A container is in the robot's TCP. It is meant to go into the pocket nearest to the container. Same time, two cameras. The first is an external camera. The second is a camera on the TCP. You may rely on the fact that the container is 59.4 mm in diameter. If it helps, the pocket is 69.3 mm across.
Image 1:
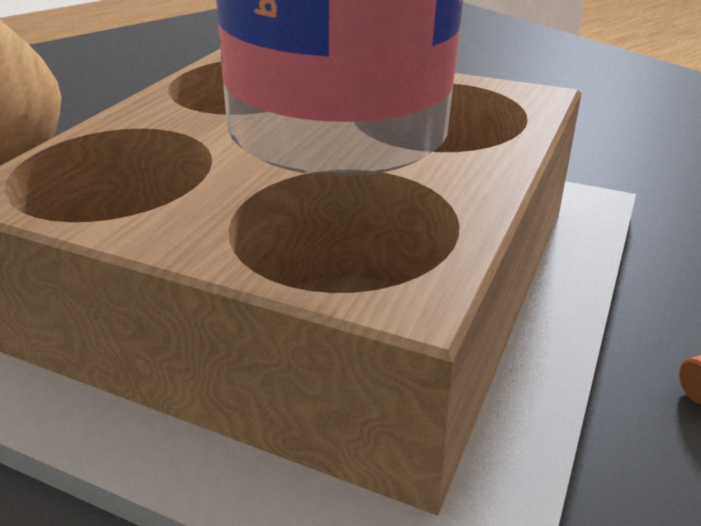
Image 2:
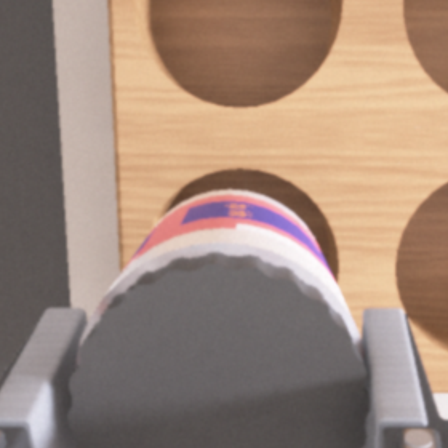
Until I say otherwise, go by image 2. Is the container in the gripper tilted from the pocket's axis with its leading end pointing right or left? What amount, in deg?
Left, 1 degree
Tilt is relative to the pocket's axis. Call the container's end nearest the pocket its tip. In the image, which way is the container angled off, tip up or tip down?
Tip up
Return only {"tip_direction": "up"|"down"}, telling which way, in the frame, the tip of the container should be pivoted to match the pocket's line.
{"tip_direction": "down"}
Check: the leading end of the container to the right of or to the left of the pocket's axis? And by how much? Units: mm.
Left, 2 mm
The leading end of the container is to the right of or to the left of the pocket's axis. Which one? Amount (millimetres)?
Left, 2 mm
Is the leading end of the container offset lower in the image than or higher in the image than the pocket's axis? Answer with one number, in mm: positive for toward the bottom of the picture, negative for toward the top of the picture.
0
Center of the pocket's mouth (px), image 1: [343, 222]
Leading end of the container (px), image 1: [337, 127]
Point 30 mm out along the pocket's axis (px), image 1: [341, 130]
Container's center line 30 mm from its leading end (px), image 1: [339, 14]
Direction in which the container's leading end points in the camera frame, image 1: [-0.03, 0.81, 0.58]
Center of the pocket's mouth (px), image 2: [241, 267]
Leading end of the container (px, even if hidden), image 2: [231, 283]
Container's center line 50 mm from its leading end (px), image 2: [228, 326]
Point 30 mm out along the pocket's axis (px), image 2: [239, 282]
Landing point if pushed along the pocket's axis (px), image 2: [234, 268]
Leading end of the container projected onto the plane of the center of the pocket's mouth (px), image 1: [340, 226]
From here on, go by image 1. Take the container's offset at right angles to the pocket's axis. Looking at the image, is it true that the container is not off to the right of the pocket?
Yes
